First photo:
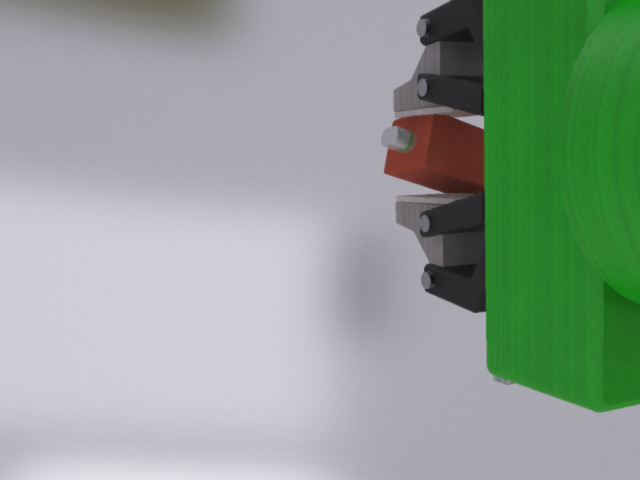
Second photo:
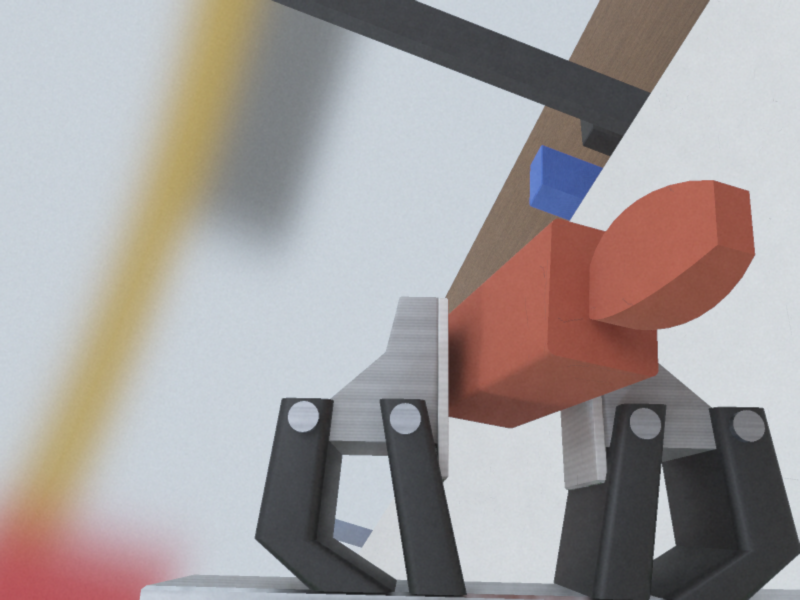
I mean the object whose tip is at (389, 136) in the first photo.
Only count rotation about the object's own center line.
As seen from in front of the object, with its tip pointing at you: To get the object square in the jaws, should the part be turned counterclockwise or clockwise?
Clockwise
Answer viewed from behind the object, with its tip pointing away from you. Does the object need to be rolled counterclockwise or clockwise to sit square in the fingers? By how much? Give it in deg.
Counterclockwise, 6°
